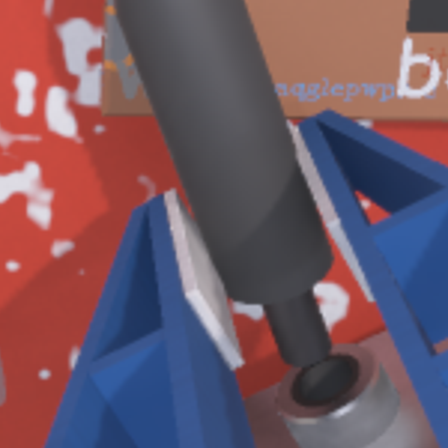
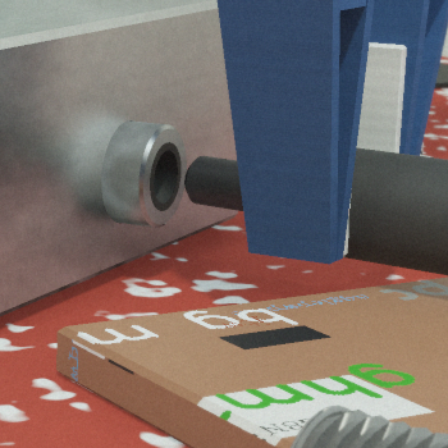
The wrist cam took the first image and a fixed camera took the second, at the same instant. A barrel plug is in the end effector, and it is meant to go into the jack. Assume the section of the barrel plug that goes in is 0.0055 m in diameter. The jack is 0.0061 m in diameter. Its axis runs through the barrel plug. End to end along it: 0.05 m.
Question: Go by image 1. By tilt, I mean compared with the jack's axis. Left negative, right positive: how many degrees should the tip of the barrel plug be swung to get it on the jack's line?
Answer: 9°
